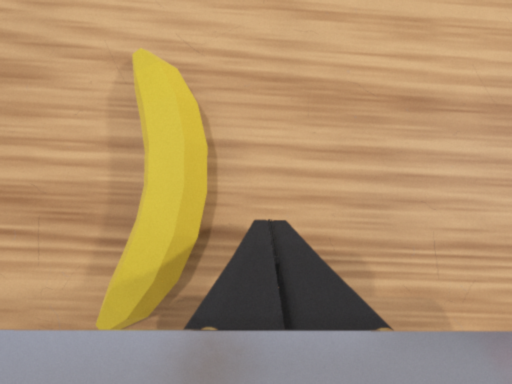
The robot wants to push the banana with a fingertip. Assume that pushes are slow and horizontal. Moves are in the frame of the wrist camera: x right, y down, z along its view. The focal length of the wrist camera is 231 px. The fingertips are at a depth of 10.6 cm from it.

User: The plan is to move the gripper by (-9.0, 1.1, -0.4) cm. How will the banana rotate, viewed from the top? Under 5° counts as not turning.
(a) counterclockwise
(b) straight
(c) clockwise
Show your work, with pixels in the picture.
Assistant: The push goes from (269, 227) to (68, 254).
In the picture, it goes mostly left.
The center of mass is at (162, 187).
The push's line passes below the center of mass.
Pushing left, below the center of mass, turns it clockwise.
Answer: c

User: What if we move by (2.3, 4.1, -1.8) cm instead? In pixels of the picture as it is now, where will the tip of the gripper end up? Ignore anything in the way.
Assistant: (333, 341)

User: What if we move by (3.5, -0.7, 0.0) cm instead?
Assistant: (345, 212)
